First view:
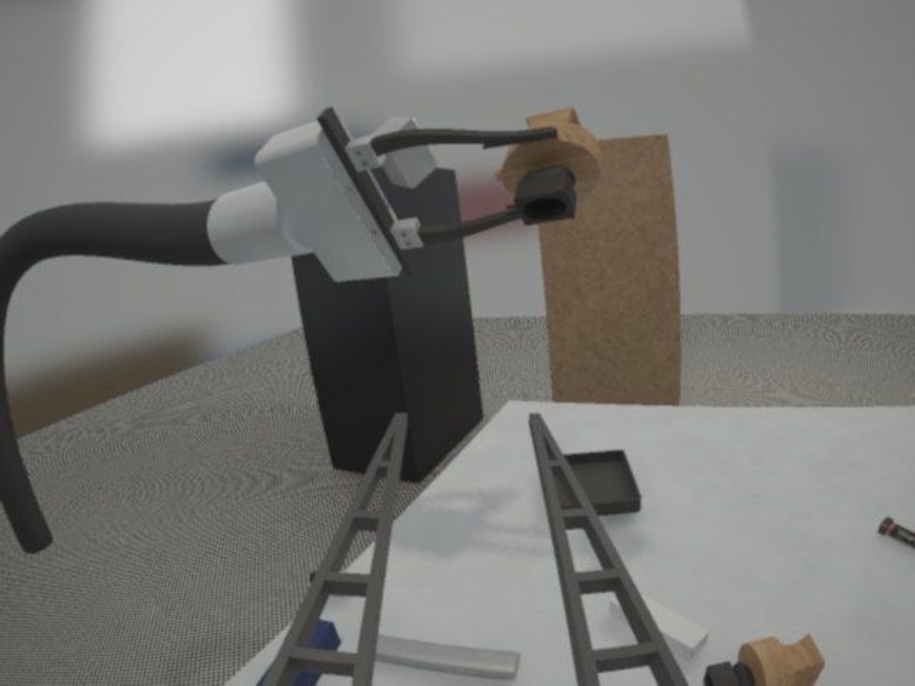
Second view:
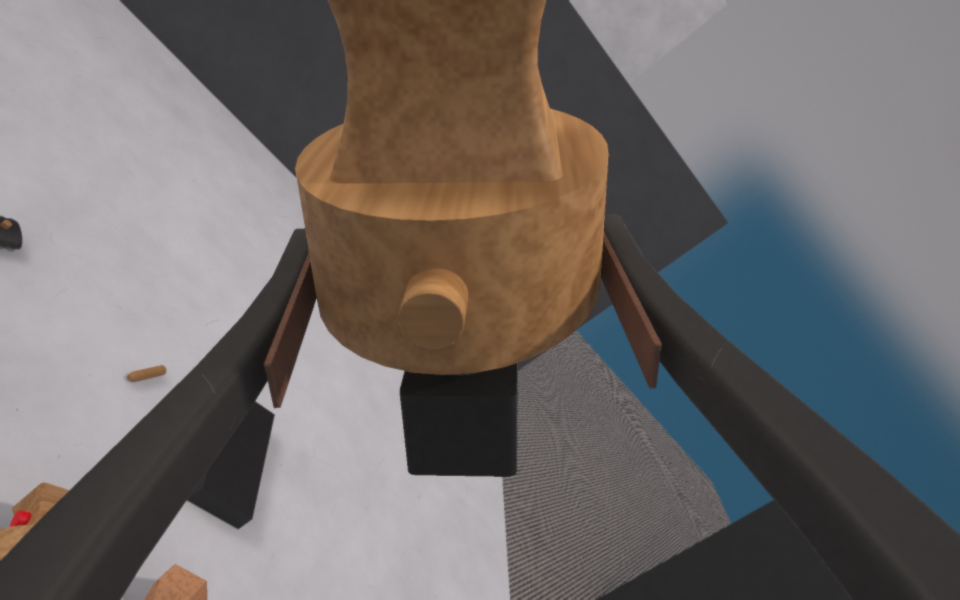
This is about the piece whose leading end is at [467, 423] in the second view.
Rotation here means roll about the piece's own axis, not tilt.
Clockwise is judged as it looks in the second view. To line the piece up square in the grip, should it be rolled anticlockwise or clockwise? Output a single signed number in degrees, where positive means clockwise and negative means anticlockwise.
-6

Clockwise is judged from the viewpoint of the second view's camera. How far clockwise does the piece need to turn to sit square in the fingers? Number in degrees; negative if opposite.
-6

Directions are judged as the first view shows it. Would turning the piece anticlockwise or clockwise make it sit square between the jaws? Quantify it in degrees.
Clockwise, 6 degrees

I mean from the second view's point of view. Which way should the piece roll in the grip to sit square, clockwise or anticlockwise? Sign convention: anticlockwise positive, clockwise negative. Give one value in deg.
6
